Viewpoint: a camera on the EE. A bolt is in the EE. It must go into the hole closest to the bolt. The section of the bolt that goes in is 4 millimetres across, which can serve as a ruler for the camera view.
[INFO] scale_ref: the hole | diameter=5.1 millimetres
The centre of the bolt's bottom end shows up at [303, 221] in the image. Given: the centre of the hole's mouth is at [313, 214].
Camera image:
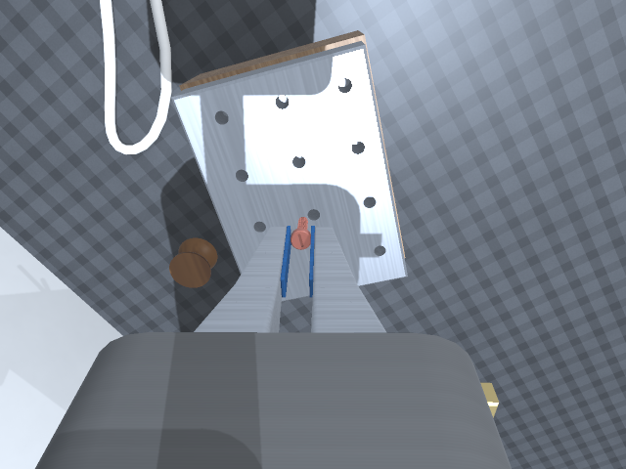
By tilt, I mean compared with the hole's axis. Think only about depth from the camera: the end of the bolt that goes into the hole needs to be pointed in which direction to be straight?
Toward the camera

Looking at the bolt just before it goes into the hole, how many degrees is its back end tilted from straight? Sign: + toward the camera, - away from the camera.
+8°

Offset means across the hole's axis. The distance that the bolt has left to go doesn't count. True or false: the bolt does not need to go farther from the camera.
True

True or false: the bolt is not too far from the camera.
False
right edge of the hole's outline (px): [319, 215]
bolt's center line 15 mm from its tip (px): [301, 233]
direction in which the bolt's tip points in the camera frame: [0.02, -0.35, 0.94]
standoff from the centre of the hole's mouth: 4.3 mm
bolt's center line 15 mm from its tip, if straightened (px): [301, 238]
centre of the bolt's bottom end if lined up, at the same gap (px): [313, 219]
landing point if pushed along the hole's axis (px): [303, 216]
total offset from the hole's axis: 4.3 mm
